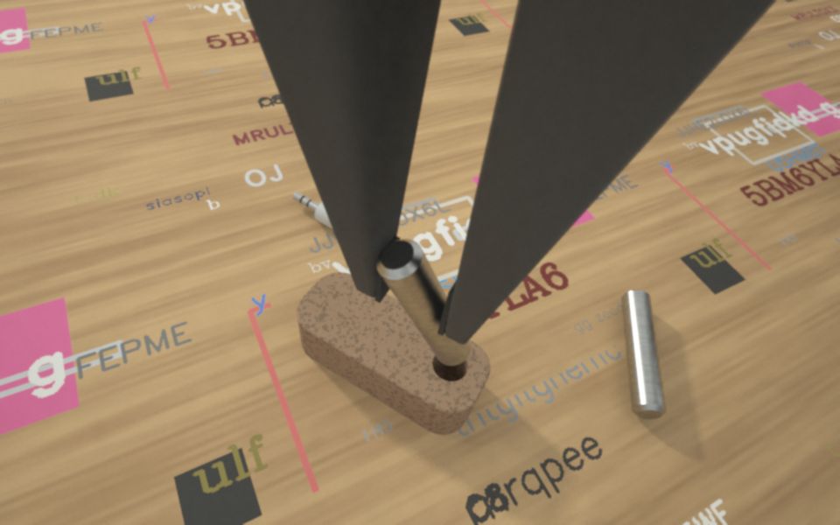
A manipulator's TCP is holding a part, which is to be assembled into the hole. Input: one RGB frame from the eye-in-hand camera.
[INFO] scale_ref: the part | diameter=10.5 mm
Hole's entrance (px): (450, 364)
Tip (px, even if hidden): (454, 350)
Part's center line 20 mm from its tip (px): (434, 317)
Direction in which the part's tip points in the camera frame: [0.30, 0.55, 0.78]
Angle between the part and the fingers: 23.8 deg
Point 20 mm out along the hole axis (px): (461, 332)
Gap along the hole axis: 11.8 mm
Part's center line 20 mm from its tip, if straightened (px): (467, 313)
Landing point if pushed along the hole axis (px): (448, 368)
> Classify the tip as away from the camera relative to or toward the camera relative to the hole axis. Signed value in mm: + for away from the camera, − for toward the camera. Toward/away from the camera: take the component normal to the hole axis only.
-1.5
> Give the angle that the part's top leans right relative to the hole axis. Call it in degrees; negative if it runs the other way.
-21.7
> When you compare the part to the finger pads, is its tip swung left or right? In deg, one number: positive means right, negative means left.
19.9
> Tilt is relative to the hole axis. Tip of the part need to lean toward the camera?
Yes
